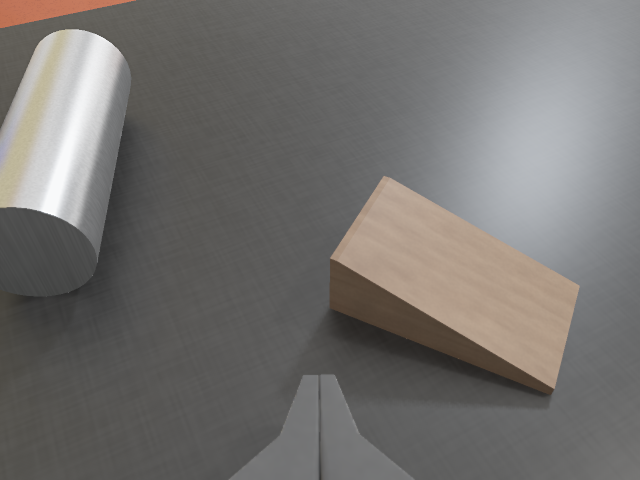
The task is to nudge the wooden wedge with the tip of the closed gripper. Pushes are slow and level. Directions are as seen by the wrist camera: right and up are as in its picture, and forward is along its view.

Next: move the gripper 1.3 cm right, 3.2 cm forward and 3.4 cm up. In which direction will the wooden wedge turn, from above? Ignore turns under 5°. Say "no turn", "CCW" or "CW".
CW

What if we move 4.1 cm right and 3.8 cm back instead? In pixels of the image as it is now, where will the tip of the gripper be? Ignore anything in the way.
[577, 477]

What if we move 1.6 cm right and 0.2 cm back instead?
[390, 409]

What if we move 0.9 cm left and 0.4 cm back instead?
[280, 413]

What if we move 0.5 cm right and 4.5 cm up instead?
[341, 207]
